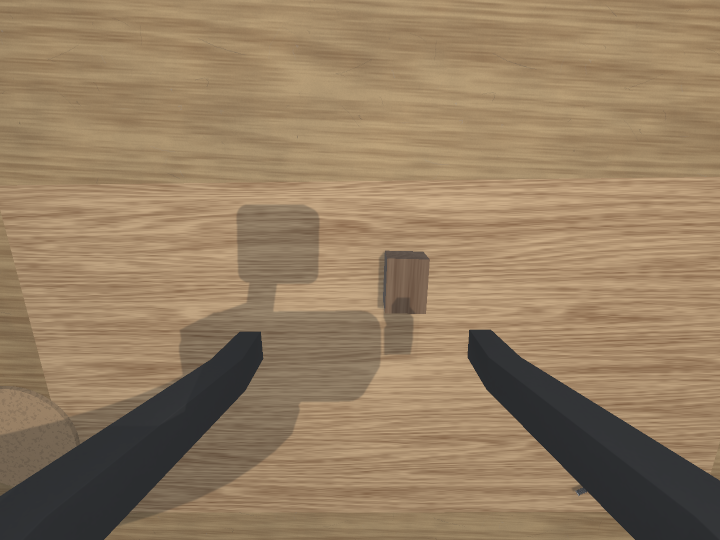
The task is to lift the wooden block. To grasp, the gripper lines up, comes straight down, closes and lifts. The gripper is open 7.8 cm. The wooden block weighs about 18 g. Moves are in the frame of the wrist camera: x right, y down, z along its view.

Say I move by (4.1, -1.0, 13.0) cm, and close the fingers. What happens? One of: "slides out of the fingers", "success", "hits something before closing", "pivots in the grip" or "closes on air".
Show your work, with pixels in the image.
Open fingertips: (364, 294) and (468, 293)
Their height above the table: 0.7 cm
Way in: clear.
The fingers overlap it by 2.0 cm from their tips.
Width at the pads: 3.0 cm
Once gripped, the pads press on it head-on.
Weight: about 18 g
Center of mass: (404, 281), 1.2 cm horizontally from the middle of where it's gripped
The pads can hold that.
Answer: success

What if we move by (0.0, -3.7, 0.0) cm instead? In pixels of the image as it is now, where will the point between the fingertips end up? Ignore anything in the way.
(364, 248)

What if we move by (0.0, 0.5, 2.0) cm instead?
(364, 346)

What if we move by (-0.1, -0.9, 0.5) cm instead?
(361, 320)

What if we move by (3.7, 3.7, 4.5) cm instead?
(436, 398)
